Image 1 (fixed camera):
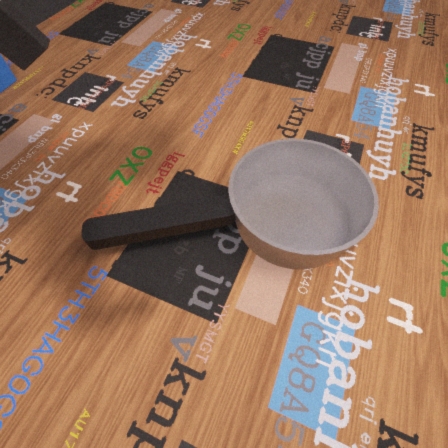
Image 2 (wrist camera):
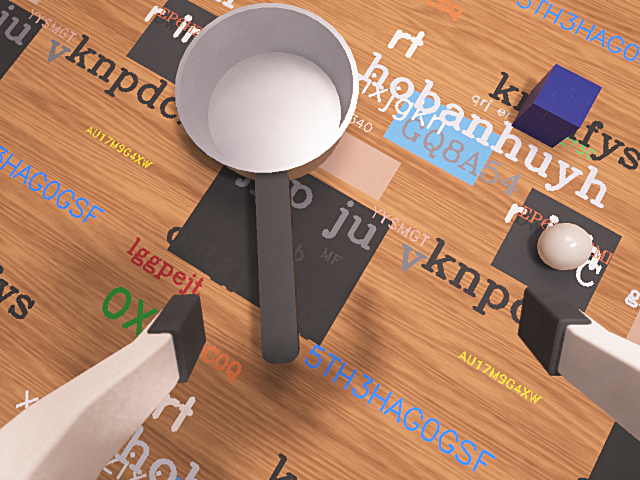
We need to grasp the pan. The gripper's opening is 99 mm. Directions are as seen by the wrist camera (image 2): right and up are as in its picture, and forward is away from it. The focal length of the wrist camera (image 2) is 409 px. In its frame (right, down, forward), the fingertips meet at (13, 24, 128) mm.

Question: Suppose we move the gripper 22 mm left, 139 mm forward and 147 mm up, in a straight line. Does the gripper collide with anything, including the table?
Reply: No.

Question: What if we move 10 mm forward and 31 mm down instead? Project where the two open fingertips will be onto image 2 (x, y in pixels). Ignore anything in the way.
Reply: (212, 403) and (505, 397)

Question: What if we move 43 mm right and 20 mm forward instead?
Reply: (336, 306) and (611, 300)

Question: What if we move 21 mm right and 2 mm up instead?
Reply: (271, 311) and (589, 304)

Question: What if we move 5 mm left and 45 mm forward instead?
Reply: (221, 298) and (454, 292)
